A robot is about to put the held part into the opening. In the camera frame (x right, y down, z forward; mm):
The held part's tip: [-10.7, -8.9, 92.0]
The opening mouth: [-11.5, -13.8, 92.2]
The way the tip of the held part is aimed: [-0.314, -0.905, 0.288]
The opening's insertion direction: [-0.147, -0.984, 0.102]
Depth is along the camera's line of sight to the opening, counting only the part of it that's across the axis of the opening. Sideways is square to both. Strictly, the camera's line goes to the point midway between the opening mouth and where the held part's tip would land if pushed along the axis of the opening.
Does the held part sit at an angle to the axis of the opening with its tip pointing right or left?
Left
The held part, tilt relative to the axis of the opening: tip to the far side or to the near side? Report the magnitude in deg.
12 degrees to the far side
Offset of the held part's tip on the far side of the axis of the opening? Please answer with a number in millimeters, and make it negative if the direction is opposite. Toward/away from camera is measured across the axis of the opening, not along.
0.3
